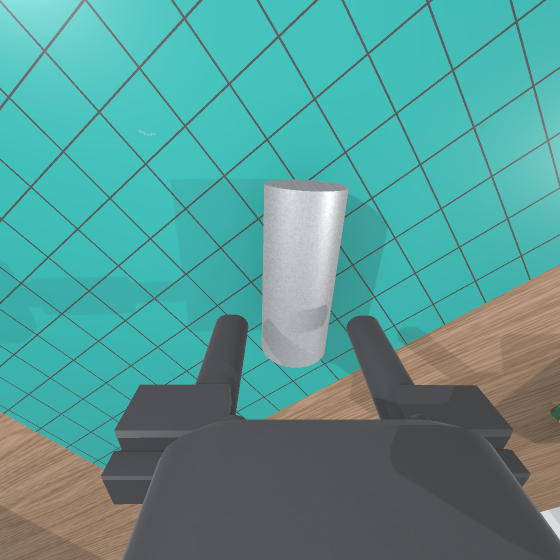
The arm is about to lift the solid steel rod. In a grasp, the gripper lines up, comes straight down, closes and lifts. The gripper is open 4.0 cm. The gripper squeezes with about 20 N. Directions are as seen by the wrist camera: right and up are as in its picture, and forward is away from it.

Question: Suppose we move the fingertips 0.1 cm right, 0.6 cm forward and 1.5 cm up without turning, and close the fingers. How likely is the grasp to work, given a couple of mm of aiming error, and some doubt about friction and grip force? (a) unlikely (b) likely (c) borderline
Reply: a

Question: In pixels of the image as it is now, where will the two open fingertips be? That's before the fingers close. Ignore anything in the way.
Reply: (252, 288) and (344, 289)

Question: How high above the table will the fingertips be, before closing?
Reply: 2.5 cm

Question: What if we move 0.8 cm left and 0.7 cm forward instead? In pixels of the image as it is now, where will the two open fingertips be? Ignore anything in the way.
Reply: (232, 321) and (323, 322)

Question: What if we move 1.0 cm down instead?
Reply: (248, 349) and (345, 349)
